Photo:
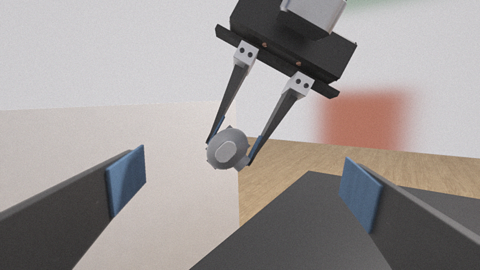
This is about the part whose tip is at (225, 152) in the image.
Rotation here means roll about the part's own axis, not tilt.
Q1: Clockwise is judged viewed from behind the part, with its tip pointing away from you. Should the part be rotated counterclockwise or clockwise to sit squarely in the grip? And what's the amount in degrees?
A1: 17° clockwise
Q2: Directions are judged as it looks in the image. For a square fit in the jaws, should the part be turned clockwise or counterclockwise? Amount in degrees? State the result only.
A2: 17° counterclockwise
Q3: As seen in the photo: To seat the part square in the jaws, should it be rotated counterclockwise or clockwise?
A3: Counterclockwise
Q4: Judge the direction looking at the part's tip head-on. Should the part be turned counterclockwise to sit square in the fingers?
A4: Yes
